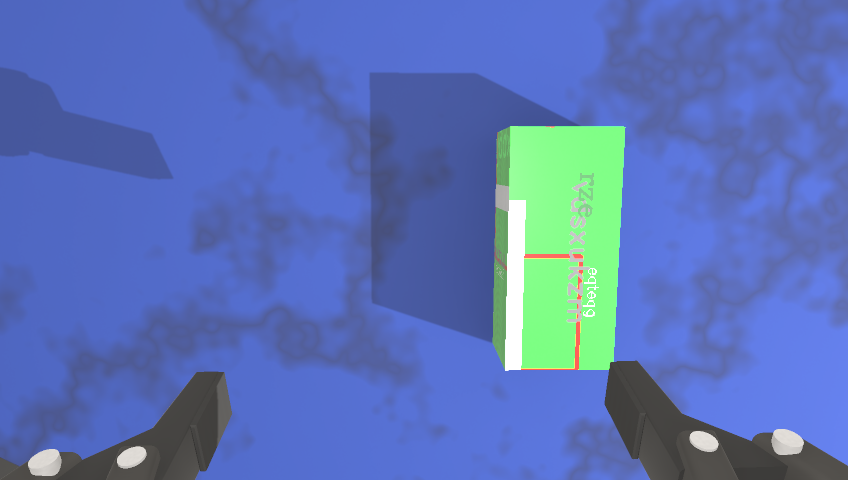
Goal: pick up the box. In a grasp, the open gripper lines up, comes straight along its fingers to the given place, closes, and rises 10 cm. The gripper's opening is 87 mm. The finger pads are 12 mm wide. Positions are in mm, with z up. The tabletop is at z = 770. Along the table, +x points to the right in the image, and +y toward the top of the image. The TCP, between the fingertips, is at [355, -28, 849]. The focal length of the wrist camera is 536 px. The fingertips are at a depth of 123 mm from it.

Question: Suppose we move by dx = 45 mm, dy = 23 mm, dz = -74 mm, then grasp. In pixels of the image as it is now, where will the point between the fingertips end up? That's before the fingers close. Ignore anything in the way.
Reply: [542, 243]

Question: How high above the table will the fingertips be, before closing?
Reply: 5 mm

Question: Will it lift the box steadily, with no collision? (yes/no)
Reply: yes
